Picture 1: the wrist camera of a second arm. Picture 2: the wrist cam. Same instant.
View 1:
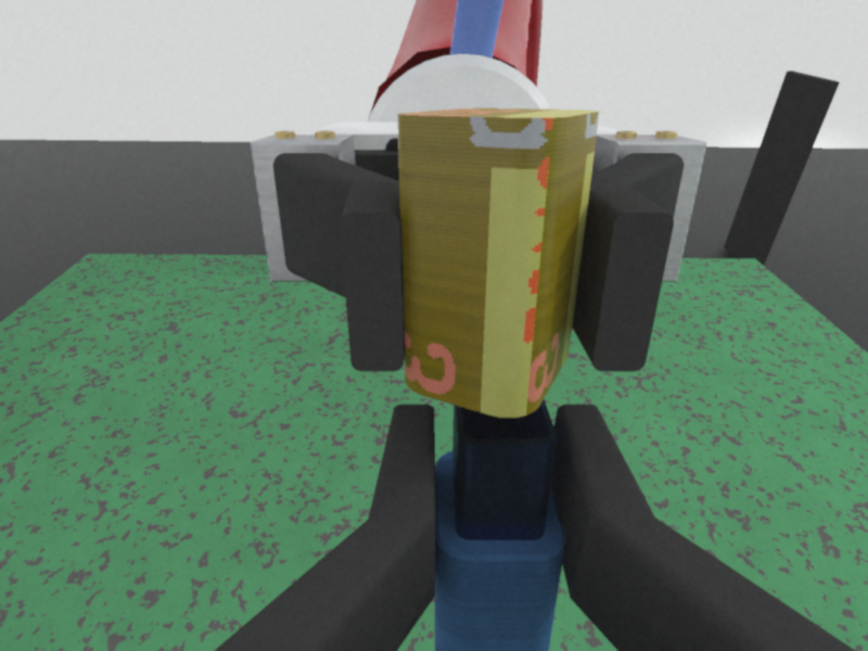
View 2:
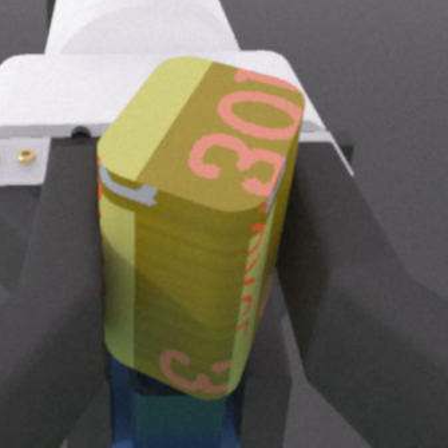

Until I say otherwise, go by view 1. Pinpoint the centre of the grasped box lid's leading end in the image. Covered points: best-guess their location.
(490, 365)

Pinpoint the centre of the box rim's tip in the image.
(500, 404)

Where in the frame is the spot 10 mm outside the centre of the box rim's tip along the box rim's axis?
(504, 346)

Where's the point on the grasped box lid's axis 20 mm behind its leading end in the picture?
(497, 232)

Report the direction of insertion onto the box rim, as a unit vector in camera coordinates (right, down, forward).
[0.00, 0.90, 0.43]

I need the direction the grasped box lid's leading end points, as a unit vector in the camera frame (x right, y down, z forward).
[0.00, 0.91, 0.42]

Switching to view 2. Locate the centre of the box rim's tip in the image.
(175, 333)

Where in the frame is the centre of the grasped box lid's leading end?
(190, 306)

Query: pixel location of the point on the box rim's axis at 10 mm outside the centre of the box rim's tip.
(178, 291)

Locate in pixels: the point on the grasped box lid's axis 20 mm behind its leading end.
(198, 210)

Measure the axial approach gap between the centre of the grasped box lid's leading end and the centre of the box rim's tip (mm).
6.7 mm

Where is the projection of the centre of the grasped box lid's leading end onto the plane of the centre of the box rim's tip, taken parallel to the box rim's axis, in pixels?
(188, 334)

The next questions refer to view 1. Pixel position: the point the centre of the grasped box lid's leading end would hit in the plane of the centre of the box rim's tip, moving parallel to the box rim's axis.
(488, 404)

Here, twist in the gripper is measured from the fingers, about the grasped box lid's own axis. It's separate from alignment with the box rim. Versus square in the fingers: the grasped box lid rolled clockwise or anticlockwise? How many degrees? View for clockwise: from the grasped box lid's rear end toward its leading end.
Clockwise, 27°

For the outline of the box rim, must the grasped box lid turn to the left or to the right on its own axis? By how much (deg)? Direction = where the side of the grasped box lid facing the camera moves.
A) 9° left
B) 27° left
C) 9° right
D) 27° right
D

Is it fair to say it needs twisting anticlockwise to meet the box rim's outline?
Yes

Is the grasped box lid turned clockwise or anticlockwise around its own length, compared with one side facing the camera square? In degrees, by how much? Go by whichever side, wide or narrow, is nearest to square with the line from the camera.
Clockwise, 20°

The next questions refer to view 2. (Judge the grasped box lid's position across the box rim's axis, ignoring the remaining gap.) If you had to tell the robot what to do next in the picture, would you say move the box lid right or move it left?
I'd say move it left.

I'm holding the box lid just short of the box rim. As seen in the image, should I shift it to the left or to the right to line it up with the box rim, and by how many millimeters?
To the left, 1.9 mm
